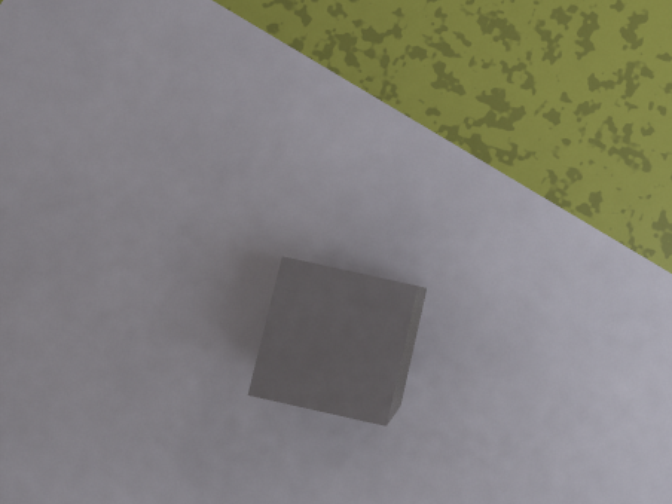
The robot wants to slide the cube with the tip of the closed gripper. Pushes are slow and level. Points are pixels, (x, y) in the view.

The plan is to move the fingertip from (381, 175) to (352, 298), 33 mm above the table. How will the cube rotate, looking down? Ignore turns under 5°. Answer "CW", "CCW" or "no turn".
no turn
